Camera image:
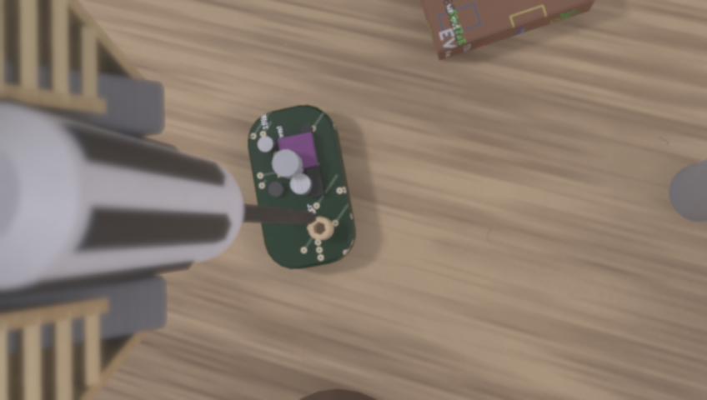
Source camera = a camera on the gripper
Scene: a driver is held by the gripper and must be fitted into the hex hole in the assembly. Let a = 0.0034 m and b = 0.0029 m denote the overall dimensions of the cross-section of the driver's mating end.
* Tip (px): (311, 217)
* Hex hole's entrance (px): (319, 228)
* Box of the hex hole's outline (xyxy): [313, 221, 325, 234]
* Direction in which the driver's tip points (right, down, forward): [0.14, 0.04, 0.99]
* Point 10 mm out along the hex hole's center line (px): (312, 227)
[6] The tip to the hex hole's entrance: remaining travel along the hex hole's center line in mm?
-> Can't tell exactly from nearly end-on: about 10 to 31 mm. A look from the side would settle it.
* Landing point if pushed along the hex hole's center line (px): (322, 219)
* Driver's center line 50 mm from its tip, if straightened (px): (258, 207)
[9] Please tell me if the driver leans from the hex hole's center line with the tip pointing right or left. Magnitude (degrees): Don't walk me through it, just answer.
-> 0 degrees
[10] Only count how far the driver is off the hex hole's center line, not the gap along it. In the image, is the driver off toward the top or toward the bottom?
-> Top
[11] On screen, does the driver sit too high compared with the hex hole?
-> Yes
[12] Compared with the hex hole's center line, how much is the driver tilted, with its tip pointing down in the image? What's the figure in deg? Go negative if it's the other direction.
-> -1
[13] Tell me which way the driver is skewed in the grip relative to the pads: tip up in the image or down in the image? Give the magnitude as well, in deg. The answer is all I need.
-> Down, 2 degrees
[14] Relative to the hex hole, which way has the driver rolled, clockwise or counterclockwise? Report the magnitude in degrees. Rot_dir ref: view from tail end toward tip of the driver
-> Clockwise, 10 degrees
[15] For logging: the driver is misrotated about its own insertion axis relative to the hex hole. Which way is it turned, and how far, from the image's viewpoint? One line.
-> clockwise 10 degrees
